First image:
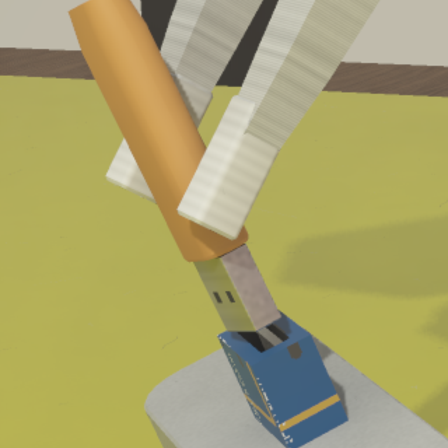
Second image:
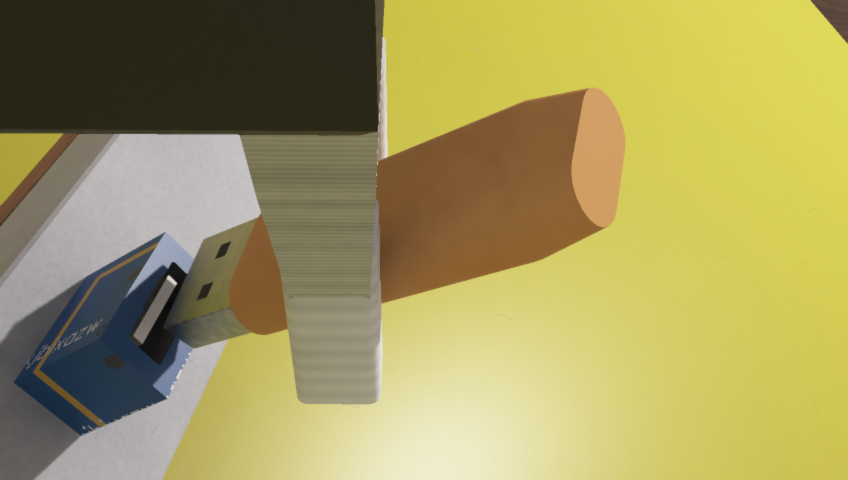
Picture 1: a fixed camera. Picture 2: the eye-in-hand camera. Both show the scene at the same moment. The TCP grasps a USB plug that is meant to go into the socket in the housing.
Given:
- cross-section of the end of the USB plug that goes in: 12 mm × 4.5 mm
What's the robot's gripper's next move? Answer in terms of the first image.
Swing the USB plug's tail end 11° to the near side, pivoting on its tip. Twist it 9° clockwise, as seen from its tail end. Move the USB plug 1 mm right and 3 mm to the far side. Then push it straight in.
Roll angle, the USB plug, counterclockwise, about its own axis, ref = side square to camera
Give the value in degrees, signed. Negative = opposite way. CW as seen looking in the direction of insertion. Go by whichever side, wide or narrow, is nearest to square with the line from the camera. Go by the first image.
19
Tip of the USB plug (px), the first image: (254, 325)
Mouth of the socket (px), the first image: (262, 334)
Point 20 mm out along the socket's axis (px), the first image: (208, 214)
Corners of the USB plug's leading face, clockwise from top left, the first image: (227, 332), (252, 318), (282, 317), (256, 332)
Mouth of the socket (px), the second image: (166, 311)
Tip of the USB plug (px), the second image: (198, 292)
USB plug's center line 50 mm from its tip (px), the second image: (588, 159)
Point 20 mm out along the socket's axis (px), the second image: (300, 244)
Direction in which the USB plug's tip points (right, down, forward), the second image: [-0.74, 0.24, 0.63]
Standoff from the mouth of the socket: 3 mm
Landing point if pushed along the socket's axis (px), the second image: (181, 301)
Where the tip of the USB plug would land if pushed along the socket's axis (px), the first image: (262, 342)
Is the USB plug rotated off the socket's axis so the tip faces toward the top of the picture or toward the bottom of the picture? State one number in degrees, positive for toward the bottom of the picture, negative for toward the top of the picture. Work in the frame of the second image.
-5
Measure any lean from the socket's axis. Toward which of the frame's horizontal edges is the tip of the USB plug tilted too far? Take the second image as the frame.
Toward the top edge
